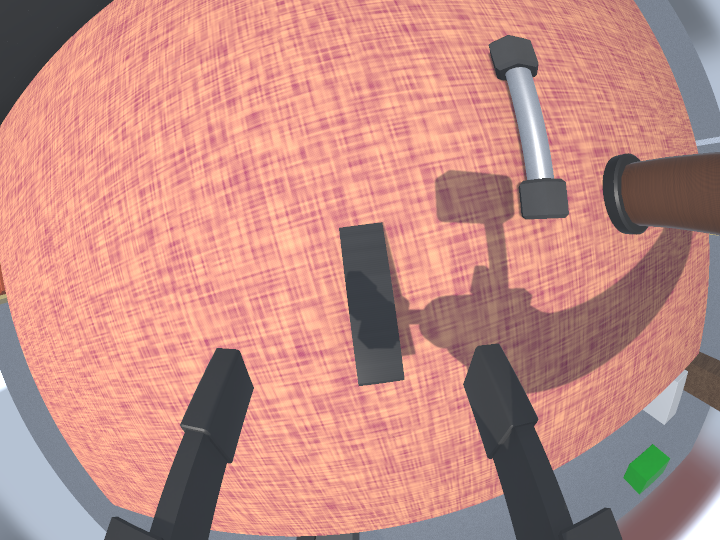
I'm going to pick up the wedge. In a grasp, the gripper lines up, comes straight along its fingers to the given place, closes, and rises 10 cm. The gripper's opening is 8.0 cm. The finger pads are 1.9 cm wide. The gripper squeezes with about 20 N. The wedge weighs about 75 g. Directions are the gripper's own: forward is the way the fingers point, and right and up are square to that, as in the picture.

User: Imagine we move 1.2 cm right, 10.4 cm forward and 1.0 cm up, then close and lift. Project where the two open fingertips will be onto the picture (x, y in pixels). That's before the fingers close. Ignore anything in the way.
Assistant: (312, 236) and (434, 234)

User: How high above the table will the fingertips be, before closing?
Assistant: 3.7 cm

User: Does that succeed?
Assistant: No.
